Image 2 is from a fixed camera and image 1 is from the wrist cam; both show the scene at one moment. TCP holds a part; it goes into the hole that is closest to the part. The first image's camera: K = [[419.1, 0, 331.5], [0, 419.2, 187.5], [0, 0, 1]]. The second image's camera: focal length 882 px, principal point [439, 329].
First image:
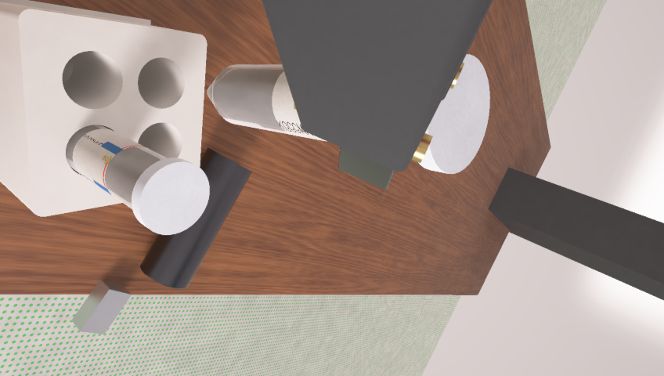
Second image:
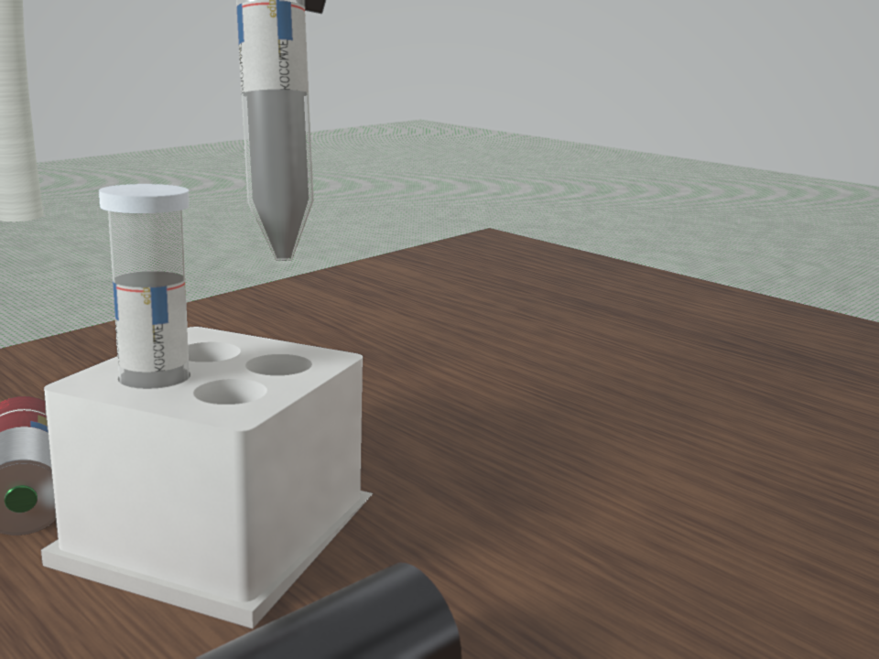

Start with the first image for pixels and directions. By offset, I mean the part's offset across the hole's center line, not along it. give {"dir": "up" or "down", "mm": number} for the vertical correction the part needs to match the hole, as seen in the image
{"dir": "down", "mm": 3}
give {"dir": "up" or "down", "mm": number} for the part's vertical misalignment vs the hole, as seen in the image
{"dir": "up", "mm": 3}
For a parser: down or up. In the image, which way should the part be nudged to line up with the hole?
down
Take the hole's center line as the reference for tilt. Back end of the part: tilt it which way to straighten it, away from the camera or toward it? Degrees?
Away from the camera, 9°
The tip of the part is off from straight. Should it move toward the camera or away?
toward
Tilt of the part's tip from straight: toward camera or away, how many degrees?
Away, 9°
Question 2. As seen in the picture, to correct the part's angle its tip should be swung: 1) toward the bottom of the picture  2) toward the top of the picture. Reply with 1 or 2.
2
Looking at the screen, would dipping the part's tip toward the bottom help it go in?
No
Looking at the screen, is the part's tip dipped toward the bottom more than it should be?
Yes
